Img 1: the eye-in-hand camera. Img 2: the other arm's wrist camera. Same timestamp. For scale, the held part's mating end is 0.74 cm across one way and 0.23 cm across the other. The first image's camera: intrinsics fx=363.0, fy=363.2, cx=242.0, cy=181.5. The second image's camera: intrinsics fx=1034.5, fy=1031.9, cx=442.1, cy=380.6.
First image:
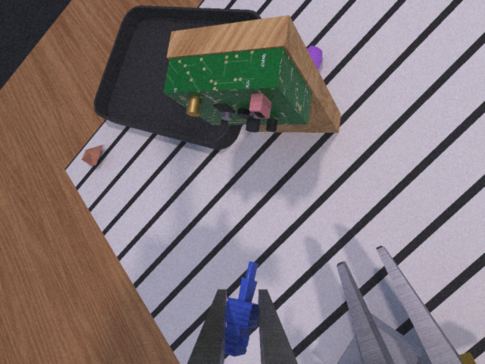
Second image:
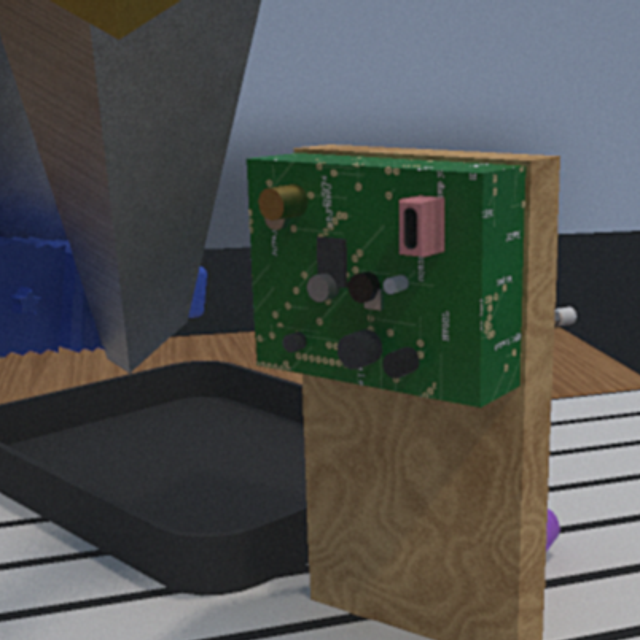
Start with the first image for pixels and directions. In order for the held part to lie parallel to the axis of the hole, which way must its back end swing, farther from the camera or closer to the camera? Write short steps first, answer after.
If it were straight, the held part would be seen about 94° from end-on
It's seen about 86° from end-on
Its back end leans 94 - 86 = 8° closer to the camera, so its leading end points farther from the camera
=> farther

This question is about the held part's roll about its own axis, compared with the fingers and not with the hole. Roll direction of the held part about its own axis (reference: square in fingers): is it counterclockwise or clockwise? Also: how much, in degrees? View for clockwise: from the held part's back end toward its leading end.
21 degrees counterclockwise

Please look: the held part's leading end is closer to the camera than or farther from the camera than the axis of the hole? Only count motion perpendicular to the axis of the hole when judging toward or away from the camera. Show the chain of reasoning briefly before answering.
The first image: leading end at [253, 262], hole at [259, 115]
The second image: leading end at [199, 291], hole at [410, 228]
Let g be the gap along the axis, d the offset away from the first image's camera, and s the offset to the right in the first image
s ≈ 7.1 mm
In the first image it looks 64.3 mm out along the axis: 0.95 g + 0.32 d - 0.01 s = 64.3
In the second image it looks 2.1 mm across the axis (down is positive): 0.77 d + 0.64 s = 2.1
Solving: g = 68.8 mm, d = -3.2 mm
=> closer

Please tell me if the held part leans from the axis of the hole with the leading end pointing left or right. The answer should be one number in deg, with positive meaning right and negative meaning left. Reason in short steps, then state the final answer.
Leading end at [253, 262]
30 mm back along its center line: [237, 333]
If it were straight, that would be at [243, 332]
The difference has a component of 6.1 px left
At about 2.34 px/mm, that's 6.1 / 2.34 = 2.6 mm
Its back end leans asin(2.6 / 30) = 5° that way, so its leading end points right
=> 5
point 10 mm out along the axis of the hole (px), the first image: [256, 135]
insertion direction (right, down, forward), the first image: [0.15, -0.98, 0.14]
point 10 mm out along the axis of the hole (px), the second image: [382, 234]
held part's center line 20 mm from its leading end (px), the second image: [88, 293]
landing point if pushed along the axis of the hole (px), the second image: [443, 232]
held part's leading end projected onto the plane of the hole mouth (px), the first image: [274, 114]

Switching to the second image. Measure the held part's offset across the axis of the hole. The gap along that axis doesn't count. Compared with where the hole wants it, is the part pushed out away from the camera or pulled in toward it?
Pulled in
